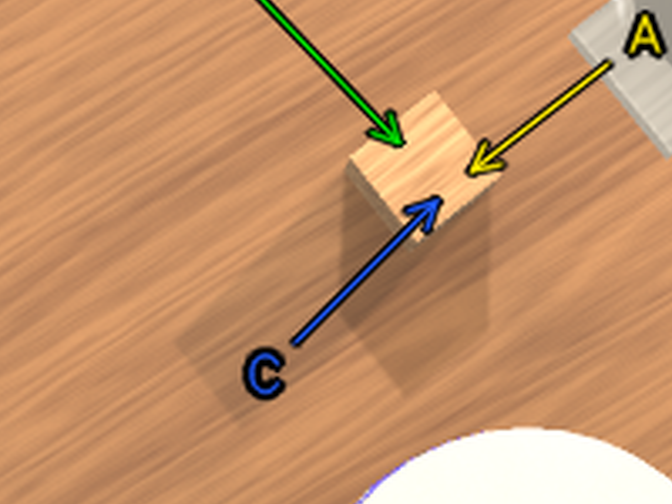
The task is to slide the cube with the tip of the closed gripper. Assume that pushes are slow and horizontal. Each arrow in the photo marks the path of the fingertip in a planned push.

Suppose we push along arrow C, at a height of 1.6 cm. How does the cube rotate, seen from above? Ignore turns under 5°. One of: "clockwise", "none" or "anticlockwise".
anticlockwise
